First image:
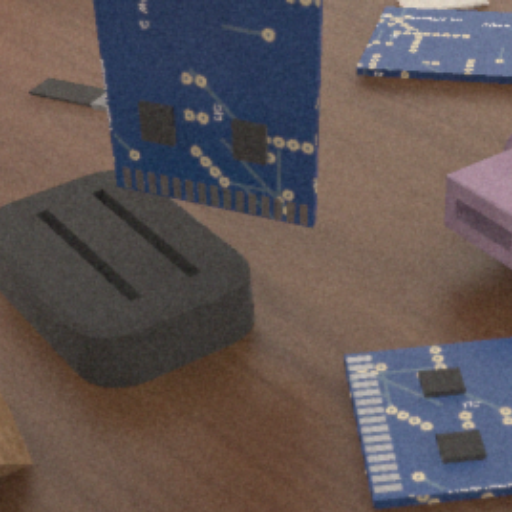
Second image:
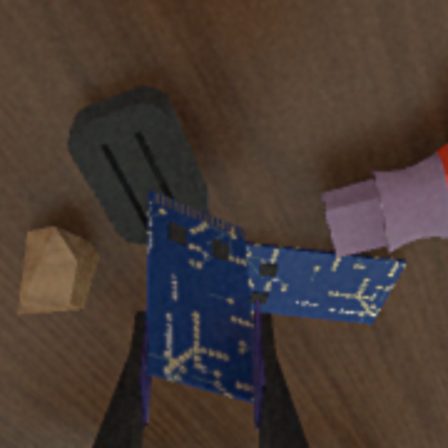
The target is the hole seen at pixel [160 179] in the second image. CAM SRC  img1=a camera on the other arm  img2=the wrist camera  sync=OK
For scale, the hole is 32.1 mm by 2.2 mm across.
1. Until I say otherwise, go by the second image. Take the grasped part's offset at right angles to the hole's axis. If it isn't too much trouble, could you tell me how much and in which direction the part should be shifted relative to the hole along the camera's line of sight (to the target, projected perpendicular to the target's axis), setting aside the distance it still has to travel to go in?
6.3 mm toward the camera

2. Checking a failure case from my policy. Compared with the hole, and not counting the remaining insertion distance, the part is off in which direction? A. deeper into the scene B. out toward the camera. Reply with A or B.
A

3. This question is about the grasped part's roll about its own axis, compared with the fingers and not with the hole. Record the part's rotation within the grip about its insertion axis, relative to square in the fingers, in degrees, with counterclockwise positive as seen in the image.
-32°

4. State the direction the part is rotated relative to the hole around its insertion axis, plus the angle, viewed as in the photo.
counterclockwise, 38°

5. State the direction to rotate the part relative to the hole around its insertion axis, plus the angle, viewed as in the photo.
clockwise, 38°

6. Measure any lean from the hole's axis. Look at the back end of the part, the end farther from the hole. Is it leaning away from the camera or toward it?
Away

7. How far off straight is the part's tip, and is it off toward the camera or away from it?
7°, toward the camera

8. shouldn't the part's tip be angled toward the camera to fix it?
no

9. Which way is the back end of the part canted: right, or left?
It's canted right.

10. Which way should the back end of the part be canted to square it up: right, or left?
It should be canted left.

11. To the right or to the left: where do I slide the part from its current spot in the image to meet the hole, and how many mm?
To the left, 11.2 mm

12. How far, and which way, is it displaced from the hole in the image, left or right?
11.2 mm right

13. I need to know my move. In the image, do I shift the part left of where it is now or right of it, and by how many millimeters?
Left of it, 11.2 mm
